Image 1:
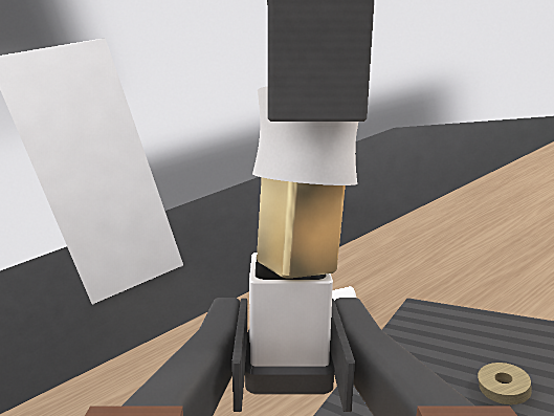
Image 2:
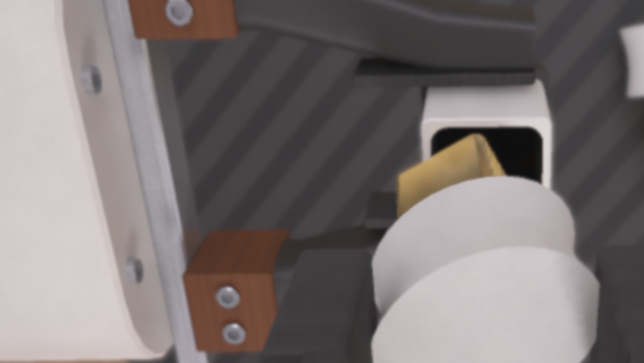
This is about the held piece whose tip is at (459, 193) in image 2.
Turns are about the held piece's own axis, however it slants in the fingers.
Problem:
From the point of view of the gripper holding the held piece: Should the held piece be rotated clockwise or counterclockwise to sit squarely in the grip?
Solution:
Clockwise
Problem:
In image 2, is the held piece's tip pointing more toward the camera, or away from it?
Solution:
Away
